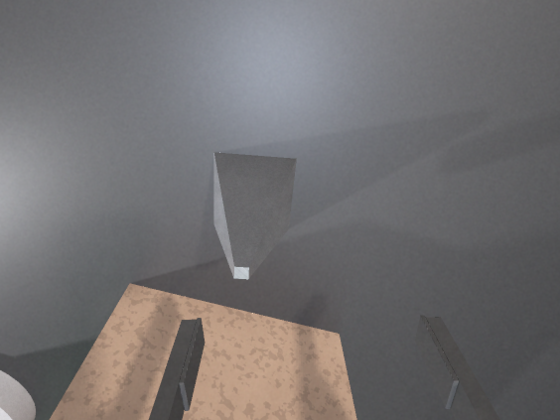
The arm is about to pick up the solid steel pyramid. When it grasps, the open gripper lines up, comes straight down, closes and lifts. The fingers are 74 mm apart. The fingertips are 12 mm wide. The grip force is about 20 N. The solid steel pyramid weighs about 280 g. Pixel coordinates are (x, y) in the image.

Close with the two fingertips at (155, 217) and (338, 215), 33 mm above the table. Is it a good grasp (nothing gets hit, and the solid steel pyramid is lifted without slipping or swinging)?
Yes.
